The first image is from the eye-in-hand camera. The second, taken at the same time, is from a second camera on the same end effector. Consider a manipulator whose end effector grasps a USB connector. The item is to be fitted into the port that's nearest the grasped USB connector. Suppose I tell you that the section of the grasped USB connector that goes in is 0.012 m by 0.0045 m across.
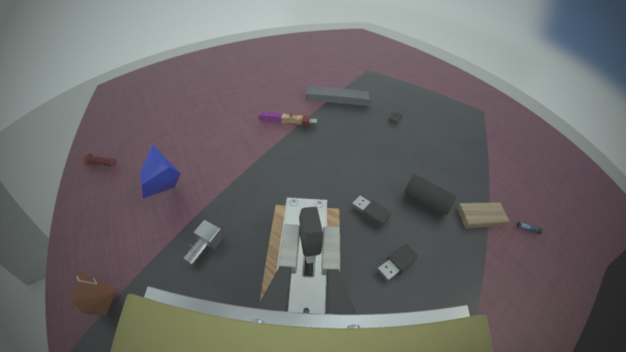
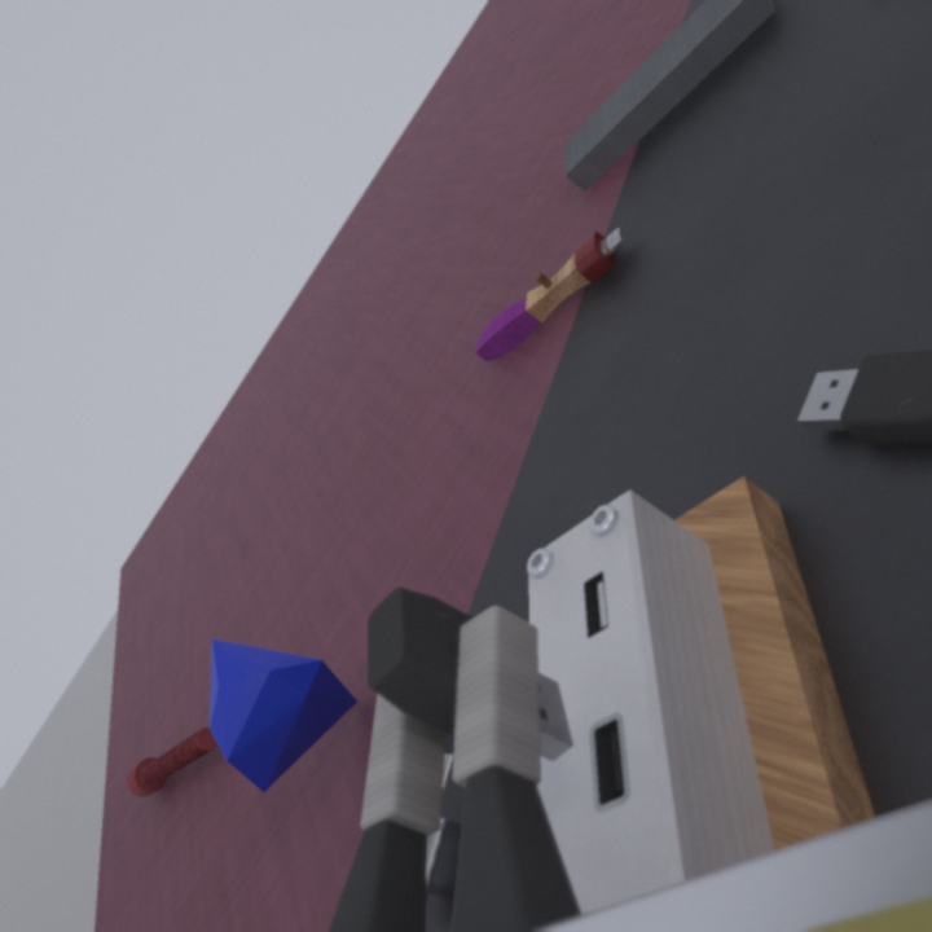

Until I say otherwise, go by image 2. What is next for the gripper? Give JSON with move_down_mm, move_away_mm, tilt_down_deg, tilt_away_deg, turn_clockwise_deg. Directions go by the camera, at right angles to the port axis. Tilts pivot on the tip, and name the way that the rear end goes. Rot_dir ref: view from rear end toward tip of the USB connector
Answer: {"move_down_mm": 1.9, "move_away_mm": -1.6, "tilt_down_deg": 0, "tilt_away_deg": 0, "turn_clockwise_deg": 12}
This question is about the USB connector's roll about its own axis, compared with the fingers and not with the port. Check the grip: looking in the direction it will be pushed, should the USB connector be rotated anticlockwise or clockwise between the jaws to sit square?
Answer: It should be rotated clockwise between the jaws.
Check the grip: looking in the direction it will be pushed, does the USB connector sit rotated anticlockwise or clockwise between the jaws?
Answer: It sits rotated anticlockwise between the jaws.
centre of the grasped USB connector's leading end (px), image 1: (309, 253)
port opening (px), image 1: (308, 265)
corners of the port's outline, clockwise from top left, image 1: (305, 256), (313, 256), (312, 276), (303, 275)
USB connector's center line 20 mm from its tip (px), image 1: (310, 234)
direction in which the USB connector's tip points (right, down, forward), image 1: [-0.04, 0.71, 0.70]
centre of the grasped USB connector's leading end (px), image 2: (556, 721)
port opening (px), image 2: (608, 761)
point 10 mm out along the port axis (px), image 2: (562, 738)
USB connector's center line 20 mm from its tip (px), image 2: (454, 670)
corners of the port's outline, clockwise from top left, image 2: (593, 729), (617, 717), (625, 795), (599, 806)
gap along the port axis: 11 mm
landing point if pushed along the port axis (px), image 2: (607, 746)
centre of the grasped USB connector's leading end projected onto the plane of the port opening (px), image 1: (308, 262)
